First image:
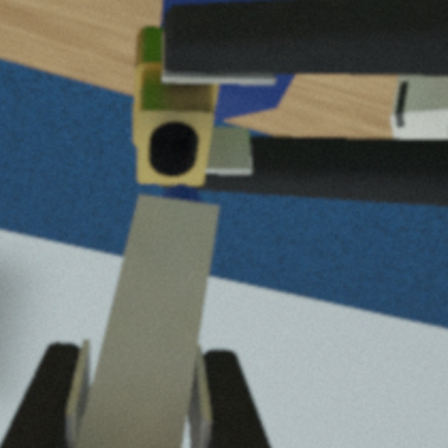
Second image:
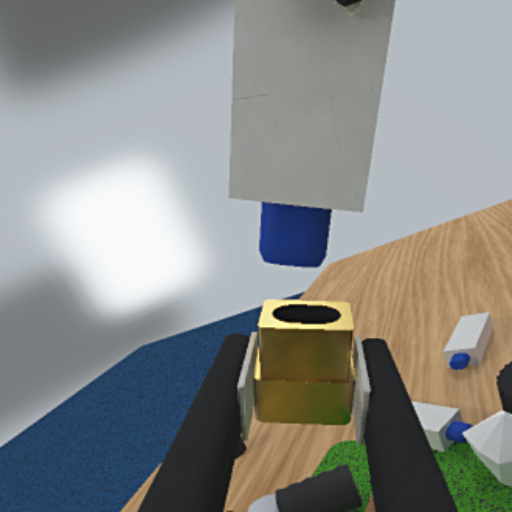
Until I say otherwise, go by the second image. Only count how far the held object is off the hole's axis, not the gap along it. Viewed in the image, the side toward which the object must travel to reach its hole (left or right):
Right
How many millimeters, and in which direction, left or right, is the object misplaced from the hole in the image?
3 mm, left
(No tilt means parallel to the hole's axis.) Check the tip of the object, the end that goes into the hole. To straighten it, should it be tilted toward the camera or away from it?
Away from it
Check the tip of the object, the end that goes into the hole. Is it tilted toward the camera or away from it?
Toward the camera
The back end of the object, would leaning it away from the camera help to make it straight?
No
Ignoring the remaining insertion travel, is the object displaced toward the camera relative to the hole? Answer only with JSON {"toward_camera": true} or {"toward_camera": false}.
{"toward_camera": true}
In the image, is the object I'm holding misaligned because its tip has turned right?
No
